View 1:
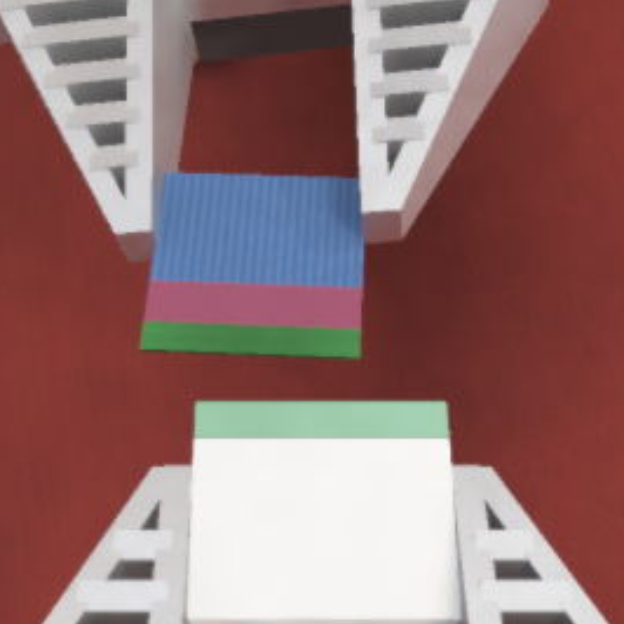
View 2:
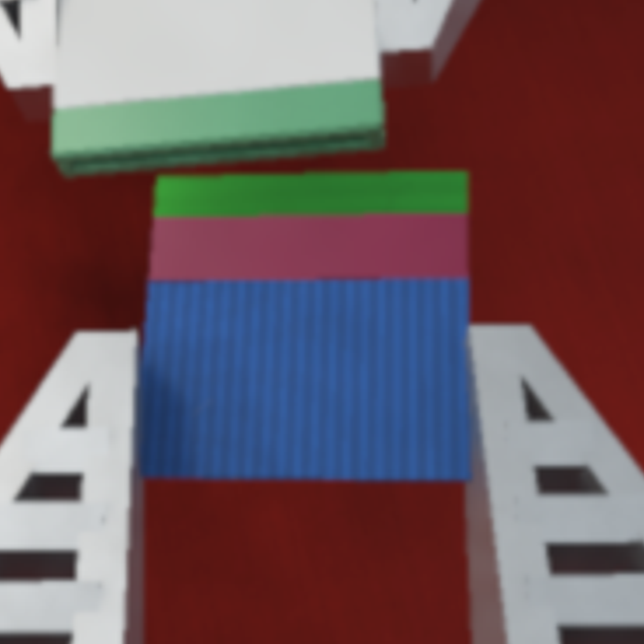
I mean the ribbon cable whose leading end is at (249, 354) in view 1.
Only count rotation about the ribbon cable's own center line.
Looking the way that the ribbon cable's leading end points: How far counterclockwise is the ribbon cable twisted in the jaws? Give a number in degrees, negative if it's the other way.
+6.2
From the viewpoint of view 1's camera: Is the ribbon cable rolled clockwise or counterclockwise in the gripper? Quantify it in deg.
6.2° clockwise
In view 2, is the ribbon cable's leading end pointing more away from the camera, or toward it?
away
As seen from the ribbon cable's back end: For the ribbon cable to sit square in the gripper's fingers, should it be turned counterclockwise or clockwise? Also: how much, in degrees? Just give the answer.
6.2° clockwise
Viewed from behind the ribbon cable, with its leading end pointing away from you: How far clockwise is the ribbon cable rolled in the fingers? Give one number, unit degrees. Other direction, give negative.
-6.2
